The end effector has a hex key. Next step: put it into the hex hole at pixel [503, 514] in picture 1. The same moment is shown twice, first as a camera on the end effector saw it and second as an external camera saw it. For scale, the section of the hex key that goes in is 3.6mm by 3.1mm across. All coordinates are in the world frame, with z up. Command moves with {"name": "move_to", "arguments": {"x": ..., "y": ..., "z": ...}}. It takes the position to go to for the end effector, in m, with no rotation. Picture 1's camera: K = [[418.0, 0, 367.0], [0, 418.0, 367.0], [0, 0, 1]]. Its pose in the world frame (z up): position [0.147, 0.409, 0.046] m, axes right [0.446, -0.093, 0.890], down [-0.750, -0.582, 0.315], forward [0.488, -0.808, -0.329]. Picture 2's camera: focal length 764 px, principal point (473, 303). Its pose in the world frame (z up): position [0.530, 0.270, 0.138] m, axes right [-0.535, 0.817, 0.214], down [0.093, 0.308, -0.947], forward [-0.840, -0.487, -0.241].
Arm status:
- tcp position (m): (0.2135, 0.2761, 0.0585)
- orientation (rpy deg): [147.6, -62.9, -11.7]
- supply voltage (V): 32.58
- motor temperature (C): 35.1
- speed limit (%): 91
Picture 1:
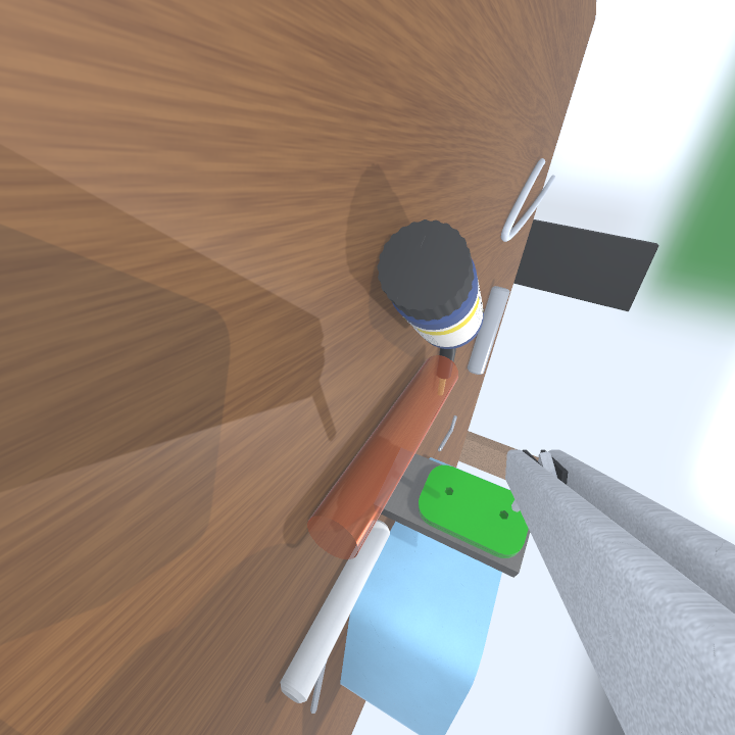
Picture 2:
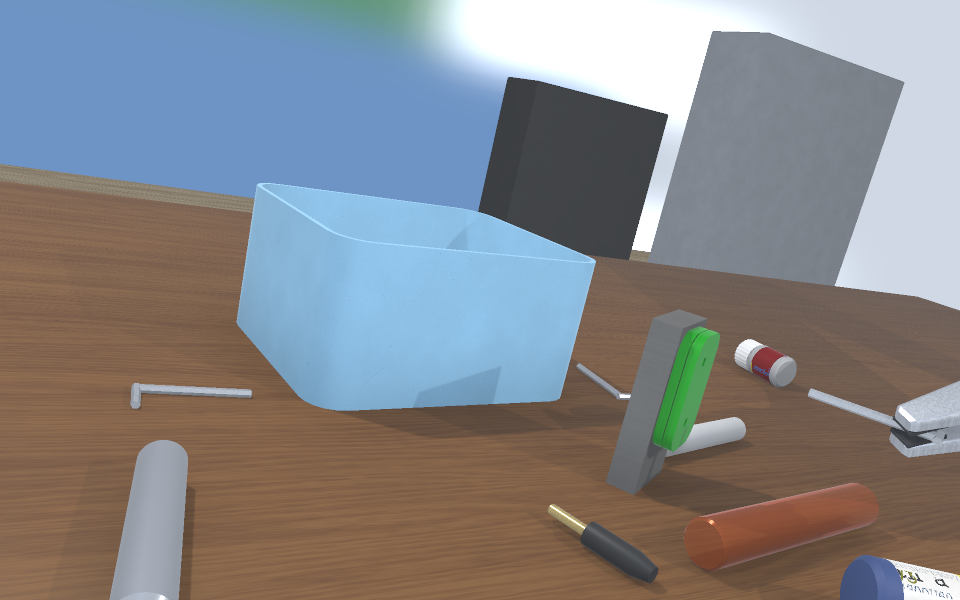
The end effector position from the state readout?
(0.2135, 0.2761, 0.0585)

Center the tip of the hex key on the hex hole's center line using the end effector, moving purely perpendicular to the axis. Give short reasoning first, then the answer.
Now at (0.2135, 0.2761, 0.0585)
Move by (0.0096, 0.0000, -0.0005)
x: 0.2135 + 0.0096 = 0.2231
y: 0.2761 + 0.0000 = 0.2761
z: 0.0585 - 0.0005 = 0.0580
Answer: {"name": "move_to", "arguments": {"x": 0.2231, "y": 0.2761, "z": 0.0580}}
